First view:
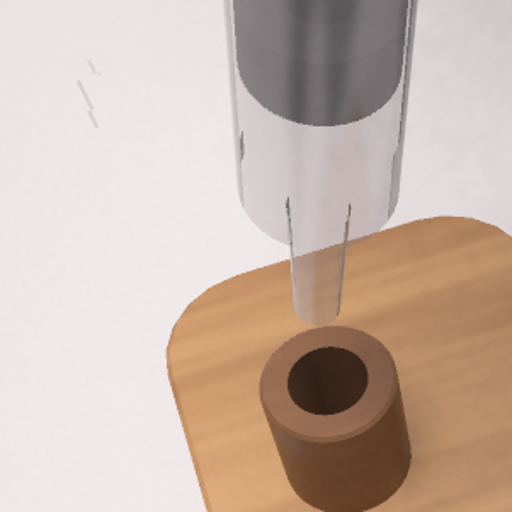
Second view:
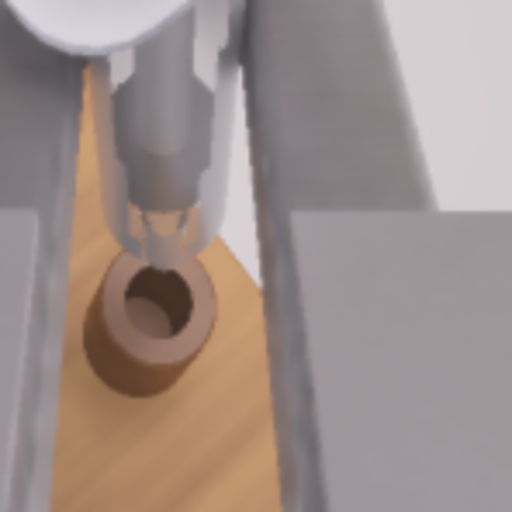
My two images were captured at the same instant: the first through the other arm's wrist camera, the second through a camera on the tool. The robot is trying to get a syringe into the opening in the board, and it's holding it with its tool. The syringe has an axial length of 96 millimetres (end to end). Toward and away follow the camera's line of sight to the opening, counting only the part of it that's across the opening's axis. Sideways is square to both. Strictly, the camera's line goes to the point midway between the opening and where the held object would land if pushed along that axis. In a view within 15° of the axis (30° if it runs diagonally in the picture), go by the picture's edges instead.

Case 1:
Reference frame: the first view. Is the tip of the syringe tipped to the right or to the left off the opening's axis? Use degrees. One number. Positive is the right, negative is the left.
-8
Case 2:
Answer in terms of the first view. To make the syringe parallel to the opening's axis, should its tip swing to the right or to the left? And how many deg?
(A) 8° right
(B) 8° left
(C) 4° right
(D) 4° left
A
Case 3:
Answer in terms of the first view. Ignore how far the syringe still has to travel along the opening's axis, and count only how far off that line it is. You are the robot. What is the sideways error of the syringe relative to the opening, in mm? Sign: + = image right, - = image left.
+1 mm
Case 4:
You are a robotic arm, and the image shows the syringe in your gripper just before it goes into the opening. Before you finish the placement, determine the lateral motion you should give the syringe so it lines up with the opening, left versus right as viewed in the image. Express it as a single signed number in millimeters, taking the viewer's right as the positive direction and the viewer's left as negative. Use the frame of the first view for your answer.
-1 mm
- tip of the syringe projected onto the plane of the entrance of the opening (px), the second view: [142, 288]
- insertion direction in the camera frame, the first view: [0.05, 0.47, 0.88]
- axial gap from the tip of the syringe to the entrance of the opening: 15 mm
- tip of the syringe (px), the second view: [164, 250]
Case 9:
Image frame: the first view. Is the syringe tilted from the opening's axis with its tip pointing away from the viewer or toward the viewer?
away
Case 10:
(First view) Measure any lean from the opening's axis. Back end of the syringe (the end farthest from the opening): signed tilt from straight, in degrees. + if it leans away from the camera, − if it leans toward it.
-6°
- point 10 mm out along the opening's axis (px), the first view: [312, 321]
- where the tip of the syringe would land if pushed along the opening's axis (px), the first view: [340, 396]
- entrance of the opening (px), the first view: [327, 380]
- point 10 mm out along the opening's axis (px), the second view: [173, 277]
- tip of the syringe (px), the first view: [317, 306]
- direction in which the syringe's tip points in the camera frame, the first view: [-0.11, 0.42, 0.90]
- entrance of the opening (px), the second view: [158, 301]
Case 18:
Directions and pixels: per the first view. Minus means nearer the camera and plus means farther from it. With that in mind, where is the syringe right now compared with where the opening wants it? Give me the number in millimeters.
-2 mm
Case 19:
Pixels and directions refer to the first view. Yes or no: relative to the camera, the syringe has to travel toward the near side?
No
